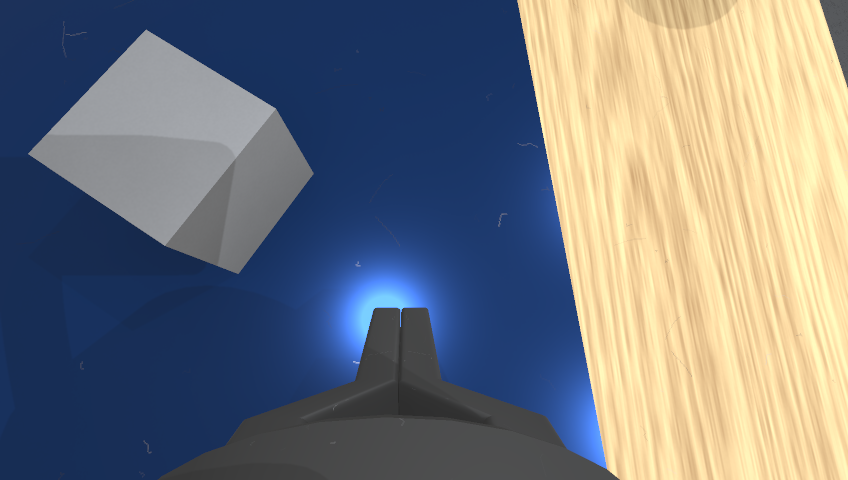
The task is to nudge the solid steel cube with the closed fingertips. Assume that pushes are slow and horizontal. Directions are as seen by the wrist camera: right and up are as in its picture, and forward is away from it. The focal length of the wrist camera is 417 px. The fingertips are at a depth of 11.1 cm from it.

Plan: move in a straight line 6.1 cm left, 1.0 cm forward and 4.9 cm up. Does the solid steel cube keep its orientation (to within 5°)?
Yes

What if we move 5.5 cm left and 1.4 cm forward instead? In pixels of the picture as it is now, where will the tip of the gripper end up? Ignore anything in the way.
(218, 326)

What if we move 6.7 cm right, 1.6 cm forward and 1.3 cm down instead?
(625, 368)
